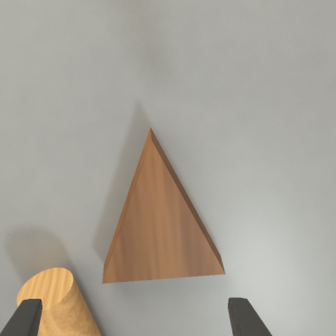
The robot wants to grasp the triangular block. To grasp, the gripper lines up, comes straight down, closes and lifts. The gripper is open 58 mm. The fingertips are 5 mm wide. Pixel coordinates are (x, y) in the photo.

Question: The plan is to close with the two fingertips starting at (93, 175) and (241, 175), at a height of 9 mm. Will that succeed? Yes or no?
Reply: Yes
